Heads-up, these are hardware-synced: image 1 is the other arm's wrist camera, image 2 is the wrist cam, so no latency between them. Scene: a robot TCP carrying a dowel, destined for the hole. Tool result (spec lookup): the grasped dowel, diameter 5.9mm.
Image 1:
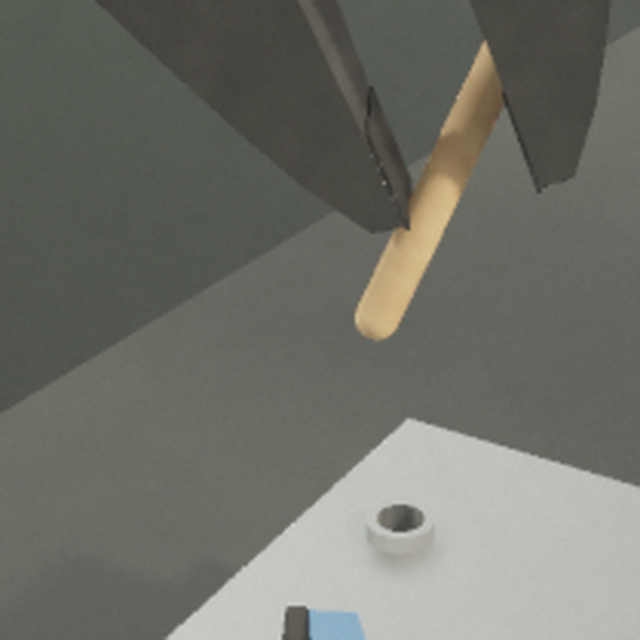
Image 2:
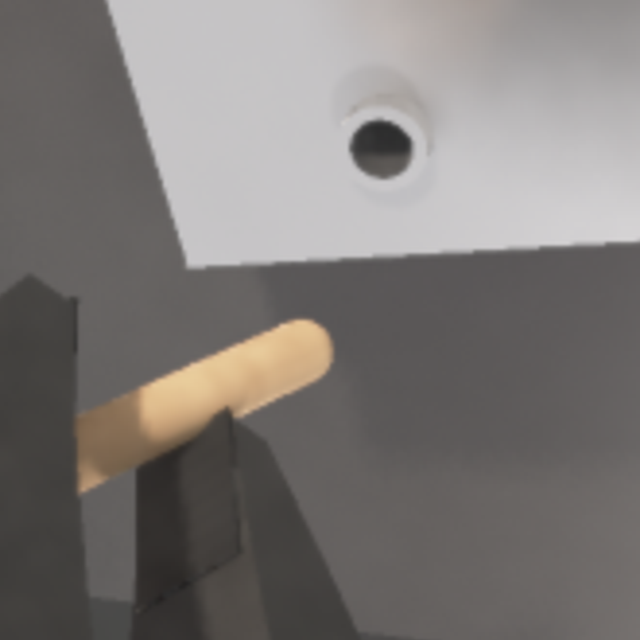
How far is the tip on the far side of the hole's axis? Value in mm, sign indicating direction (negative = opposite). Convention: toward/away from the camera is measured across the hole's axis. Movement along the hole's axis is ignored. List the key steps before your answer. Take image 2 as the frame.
Image 2: tip at (322, 342), hole at (381, 149)
Image 1: tip at (368, 336), hole at (400, 518)
Let g be the gap along the axis, d the offset away from image 2's camera, and s the offset to the right in image 2
s ≈ 2.7 mm
In image 2 it looks 18.0 mm out along the axis: 0.51 g + 0.86 d - 0.02 s = 18.0
In image 1 it looks 24.5 mm out along the axis: 0.82 g + 0.5 d - 0.27 s = 24.5
Solving: g = 28.1 mm, d = 4.3 mm
Final answer: 4.3
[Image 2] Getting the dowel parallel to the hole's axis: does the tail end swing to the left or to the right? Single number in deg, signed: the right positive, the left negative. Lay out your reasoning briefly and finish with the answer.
Tip at (322, 342)
20 mm back along its center line: (163, 415)
If it were straight, that would be at (260, 482)
The difference has a component of 116.4 px to the left
At about 11.73 px/mm, that's 116.4 / 11.73 = 9.9 mm
Its tail end leans asin(9.9 / 20) = 30° that way, so its tip points to the right
Final answer: 30
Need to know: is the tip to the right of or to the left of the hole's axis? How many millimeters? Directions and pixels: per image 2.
2.7 mm right
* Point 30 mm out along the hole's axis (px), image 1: (399, 332)
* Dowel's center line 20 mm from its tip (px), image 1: (432, 203)
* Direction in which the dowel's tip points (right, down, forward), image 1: [-0.41, 0.87, 0.28]
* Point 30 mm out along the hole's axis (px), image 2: (305, 310)
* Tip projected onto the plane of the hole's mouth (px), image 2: (389, 190)
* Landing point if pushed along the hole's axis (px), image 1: (370, 508)
